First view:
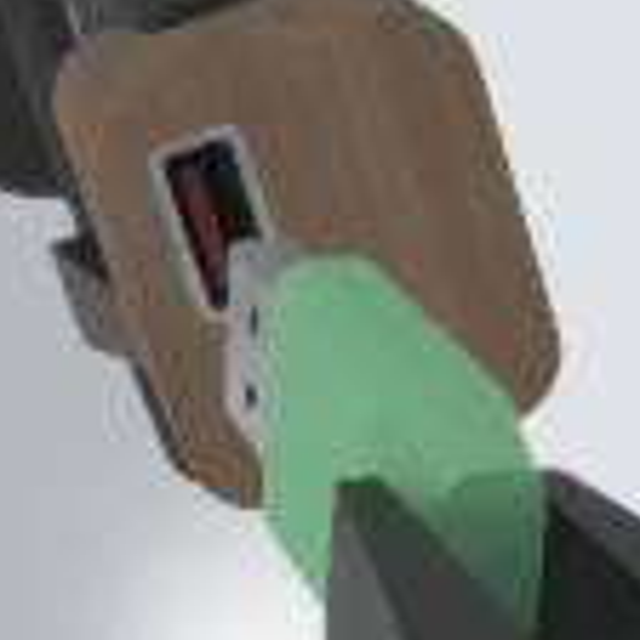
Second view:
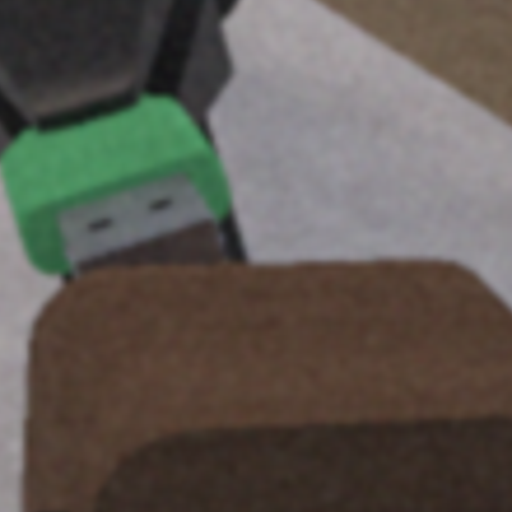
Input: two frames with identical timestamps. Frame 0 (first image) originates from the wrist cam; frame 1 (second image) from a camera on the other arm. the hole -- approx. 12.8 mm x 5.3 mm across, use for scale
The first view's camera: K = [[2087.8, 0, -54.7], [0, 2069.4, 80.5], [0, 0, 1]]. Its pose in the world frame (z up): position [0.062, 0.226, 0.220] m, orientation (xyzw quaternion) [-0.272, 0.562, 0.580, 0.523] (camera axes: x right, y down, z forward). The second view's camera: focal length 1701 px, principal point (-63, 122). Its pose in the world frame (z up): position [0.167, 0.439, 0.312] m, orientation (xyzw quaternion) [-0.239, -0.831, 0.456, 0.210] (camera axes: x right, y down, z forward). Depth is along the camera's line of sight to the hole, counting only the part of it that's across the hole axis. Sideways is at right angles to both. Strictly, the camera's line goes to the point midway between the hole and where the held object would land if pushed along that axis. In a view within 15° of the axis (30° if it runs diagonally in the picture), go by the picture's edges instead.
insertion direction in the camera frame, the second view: [0.11, 0.34, -0.93]
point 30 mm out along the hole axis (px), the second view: (95, 206)
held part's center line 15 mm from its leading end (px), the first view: (337, 418)
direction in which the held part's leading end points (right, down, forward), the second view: [0.06, 0.26, -0.96]
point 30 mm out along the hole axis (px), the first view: (321, 380)
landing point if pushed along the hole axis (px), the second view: (201, 353)
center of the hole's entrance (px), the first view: (220, 225)
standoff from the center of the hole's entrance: 15.7 mm
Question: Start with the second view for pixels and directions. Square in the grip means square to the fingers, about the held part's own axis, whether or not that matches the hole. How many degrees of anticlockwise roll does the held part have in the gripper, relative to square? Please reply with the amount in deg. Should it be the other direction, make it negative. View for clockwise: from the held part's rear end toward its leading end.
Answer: 0
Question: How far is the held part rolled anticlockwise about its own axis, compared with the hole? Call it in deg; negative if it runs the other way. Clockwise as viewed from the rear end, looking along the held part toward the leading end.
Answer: -19
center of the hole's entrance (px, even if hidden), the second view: (179, 367)
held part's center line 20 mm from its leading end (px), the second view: (112, 187)
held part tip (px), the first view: (259, 323)
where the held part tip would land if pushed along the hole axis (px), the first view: (212, 248)
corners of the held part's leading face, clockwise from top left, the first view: (229, 241), (295, 237), (287, 403), (223, 408)
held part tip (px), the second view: (150, 262)
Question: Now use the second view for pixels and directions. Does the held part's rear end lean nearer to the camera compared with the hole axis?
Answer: no
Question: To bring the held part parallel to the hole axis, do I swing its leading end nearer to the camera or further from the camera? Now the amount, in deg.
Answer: 6° further
